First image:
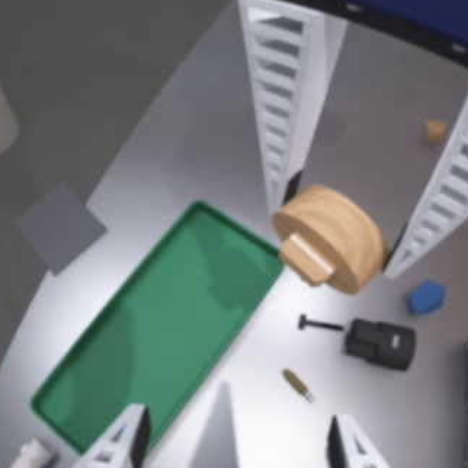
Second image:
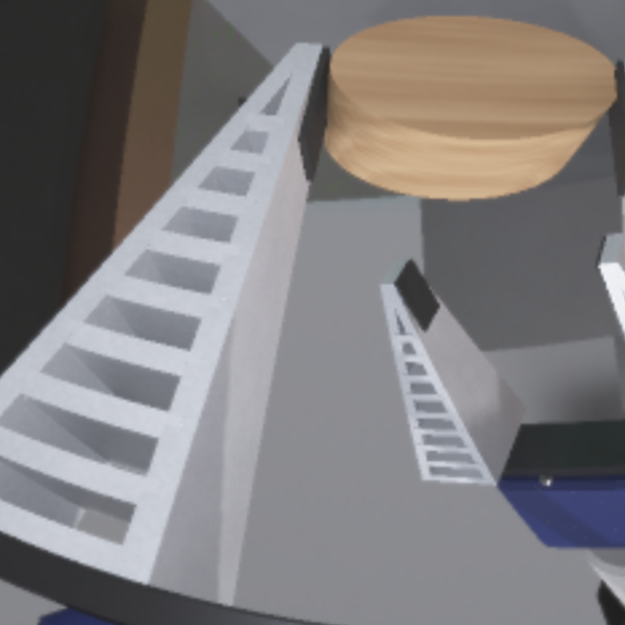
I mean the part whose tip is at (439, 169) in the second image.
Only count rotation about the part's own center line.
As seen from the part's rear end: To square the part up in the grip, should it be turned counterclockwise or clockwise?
clockwise
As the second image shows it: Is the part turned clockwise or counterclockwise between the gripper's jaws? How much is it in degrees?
8 deg counterclockwise
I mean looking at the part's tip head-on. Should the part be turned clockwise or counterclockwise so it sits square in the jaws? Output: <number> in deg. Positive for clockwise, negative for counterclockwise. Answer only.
-8
